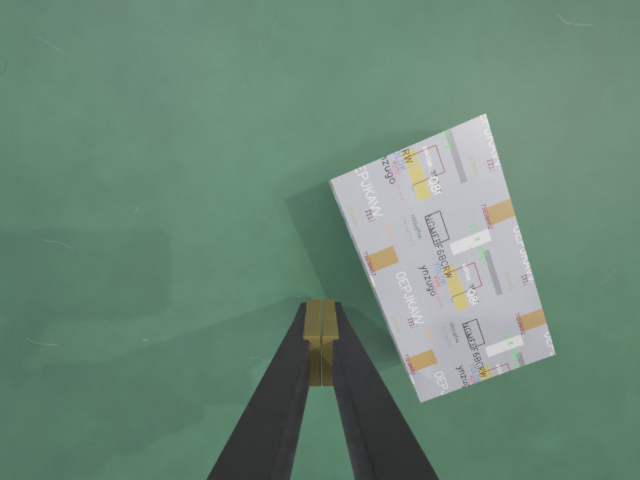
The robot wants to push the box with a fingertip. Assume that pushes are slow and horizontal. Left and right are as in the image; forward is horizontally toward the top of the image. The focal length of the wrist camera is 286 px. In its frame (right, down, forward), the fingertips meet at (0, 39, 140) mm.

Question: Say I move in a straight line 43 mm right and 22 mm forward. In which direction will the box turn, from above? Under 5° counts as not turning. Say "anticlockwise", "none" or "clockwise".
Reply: none

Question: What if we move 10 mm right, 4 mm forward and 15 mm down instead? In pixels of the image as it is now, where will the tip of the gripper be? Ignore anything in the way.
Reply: (340, 298)

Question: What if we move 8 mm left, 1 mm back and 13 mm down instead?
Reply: (305, 309)

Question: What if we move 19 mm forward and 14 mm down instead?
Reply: (320, 273)

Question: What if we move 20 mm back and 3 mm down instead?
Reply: (320, 352)
